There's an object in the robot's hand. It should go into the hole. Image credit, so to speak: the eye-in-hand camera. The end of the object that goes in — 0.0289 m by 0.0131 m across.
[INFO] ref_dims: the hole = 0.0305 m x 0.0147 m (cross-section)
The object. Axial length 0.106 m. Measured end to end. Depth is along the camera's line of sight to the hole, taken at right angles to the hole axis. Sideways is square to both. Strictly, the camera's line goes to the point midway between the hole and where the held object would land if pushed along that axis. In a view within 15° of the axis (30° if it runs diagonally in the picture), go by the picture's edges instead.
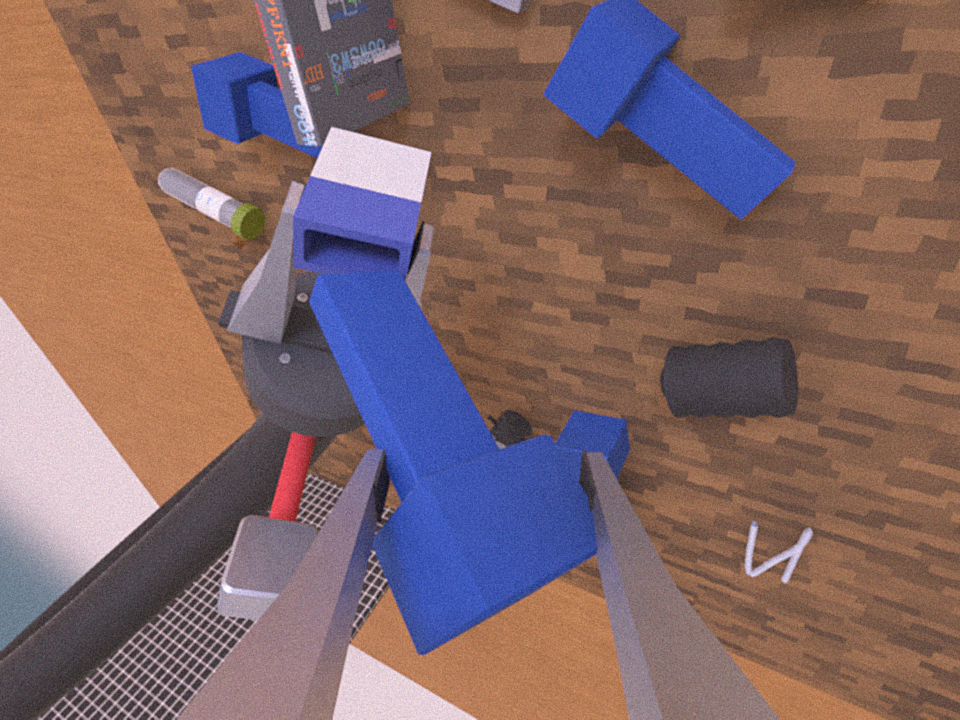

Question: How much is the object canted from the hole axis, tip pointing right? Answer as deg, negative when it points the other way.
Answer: -33

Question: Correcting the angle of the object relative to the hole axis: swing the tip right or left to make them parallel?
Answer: Right

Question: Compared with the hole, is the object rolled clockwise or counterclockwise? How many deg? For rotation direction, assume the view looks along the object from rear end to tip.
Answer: Clockwise, 12°

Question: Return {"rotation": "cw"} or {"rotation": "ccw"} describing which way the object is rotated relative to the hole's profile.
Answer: {"rotation": "cw"}

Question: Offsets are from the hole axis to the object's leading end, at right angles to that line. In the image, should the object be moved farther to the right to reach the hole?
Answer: No

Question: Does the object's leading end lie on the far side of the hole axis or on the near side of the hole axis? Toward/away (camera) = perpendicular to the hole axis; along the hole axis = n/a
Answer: Far side

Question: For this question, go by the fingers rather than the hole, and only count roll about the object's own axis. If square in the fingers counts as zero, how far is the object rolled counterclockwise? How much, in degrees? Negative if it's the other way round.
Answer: -29

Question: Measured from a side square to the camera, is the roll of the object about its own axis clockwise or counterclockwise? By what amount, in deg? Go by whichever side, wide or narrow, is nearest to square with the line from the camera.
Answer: Clockwise, 34°

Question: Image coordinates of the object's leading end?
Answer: [355, 286]

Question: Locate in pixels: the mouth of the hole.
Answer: [351, 256]

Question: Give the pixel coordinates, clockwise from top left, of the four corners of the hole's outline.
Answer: [303, 227], [400, 249], [395, 282], [303, 262]

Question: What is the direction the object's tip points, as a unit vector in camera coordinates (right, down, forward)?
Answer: [-0.47, -0.79, 0.39]

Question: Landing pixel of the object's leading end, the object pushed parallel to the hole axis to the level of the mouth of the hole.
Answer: [360, 269]
